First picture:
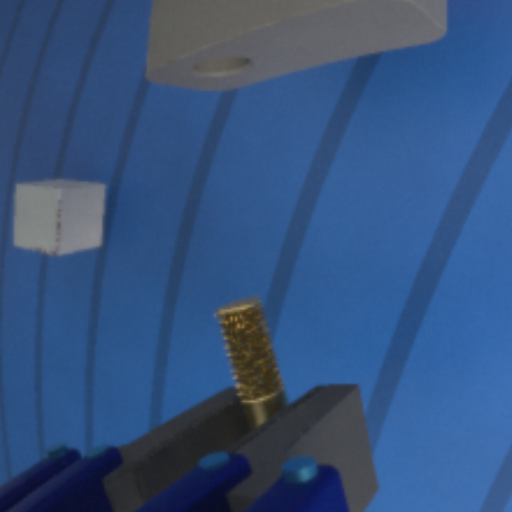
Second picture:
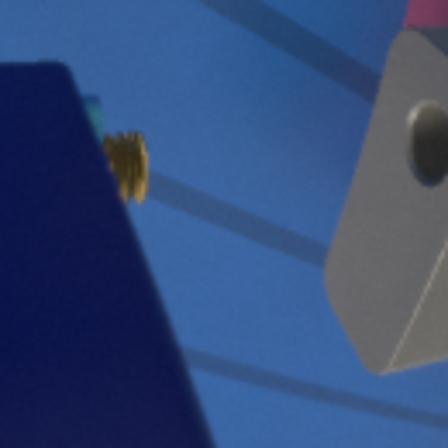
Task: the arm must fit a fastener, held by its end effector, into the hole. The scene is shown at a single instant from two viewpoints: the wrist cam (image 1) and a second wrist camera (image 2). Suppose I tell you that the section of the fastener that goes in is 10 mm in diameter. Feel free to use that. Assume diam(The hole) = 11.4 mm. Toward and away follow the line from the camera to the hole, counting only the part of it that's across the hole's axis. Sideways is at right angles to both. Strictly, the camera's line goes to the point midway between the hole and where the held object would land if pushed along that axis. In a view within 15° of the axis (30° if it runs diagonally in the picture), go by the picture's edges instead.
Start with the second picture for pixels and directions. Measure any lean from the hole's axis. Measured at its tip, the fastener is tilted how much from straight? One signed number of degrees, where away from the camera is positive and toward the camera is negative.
-5°

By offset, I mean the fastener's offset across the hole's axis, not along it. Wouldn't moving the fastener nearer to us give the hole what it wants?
Yes
